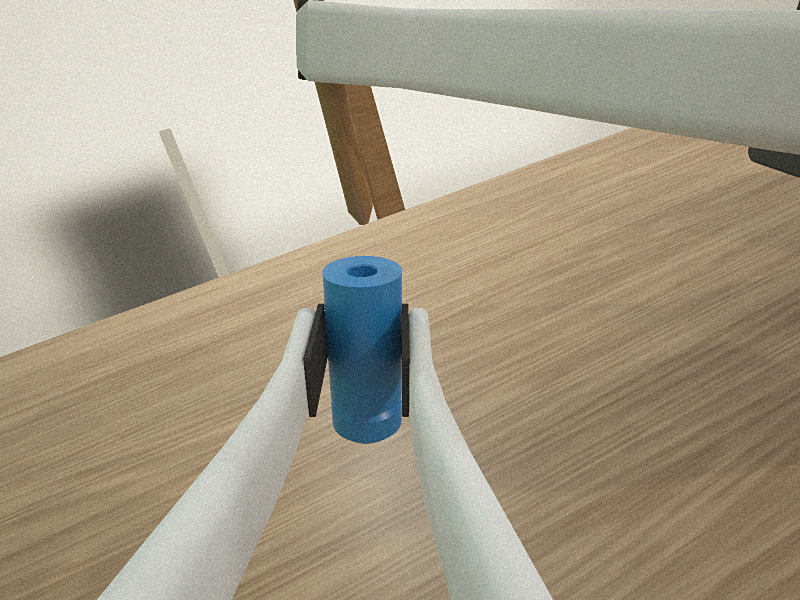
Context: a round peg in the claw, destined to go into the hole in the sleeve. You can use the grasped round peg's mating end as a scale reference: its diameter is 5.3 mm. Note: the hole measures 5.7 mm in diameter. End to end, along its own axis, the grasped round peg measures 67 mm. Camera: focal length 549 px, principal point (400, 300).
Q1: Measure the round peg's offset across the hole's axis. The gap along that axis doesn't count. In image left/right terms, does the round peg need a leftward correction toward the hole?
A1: Yes
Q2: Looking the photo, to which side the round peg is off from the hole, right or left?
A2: Right
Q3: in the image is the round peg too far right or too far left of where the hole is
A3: too far right
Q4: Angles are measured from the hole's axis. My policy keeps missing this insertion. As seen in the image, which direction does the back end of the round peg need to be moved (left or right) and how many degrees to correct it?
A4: Right, 12 degrees
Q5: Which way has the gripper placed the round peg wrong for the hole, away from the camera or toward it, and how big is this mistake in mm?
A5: Away from the camera, 13 mm.
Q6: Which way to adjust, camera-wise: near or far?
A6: Near.
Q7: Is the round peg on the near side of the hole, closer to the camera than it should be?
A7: No
